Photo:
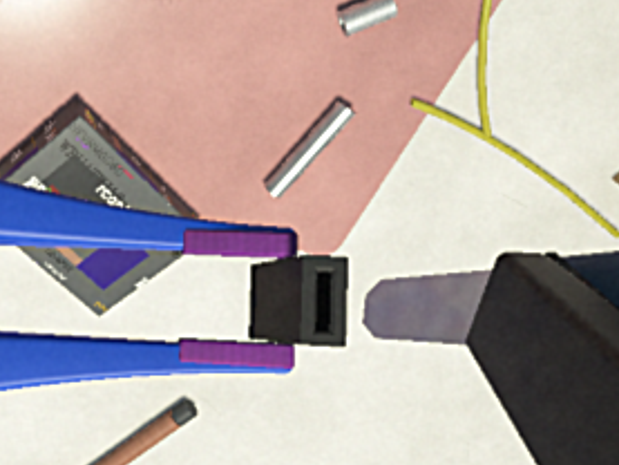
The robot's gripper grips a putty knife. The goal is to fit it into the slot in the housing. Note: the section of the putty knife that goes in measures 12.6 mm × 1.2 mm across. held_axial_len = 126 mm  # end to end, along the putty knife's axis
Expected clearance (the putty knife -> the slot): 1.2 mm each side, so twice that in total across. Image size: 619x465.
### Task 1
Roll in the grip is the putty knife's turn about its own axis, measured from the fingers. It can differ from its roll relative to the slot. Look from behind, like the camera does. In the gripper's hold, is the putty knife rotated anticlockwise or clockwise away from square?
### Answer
It's rotated clockwise by 4 degrees.
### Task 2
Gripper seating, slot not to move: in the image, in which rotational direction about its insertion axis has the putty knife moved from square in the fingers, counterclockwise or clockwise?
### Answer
Clockwise
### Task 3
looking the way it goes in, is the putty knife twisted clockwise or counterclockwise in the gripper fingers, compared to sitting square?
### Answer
clockwise
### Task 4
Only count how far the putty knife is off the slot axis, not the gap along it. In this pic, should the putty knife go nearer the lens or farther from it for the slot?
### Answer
Farther
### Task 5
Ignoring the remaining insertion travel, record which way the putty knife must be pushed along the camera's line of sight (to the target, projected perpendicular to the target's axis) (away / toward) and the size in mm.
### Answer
Away, 1.2 mm
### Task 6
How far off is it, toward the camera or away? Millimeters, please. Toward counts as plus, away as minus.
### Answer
+1.2 mm
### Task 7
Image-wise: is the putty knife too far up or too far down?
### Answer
Too far down
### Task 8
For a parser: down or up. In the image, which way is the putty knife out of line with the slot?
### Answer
down
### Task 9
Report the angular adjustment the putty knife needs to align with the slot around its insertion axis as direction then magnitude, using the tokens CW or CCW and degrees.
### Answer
CCW 5
